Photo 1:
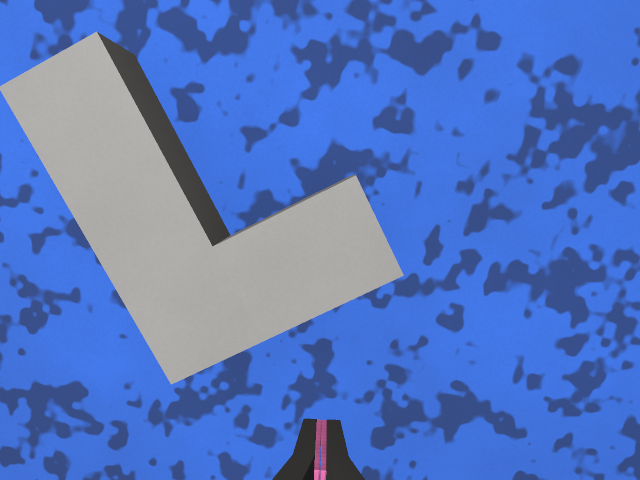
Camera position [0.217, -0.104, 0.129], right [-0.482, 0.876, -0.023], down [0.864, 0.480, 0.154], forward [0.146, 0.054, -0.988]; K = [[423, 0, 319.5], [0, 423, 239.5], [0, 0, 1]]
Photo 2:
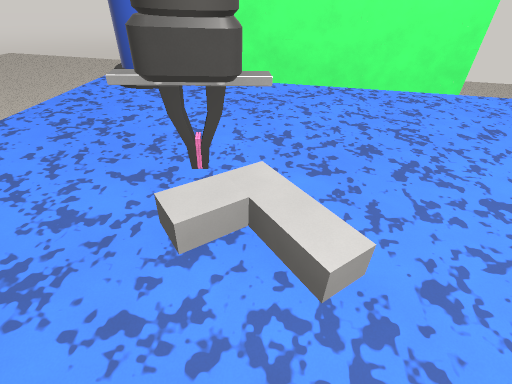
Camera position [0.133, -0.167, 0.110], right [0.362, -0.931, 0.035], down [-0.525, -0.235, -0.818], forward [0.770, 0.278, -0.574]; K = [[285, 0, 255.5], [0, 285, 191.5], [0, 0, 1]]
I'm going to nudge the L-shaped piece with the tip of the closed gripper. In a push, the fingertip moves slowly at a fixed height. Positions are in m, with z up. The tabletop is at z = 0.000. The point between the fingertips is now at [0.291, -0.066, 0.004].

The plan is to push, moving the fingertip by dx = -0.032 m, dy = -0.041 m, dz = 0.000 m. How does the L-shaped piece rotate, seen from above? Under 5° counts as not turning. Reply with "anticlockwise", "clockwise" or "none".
none
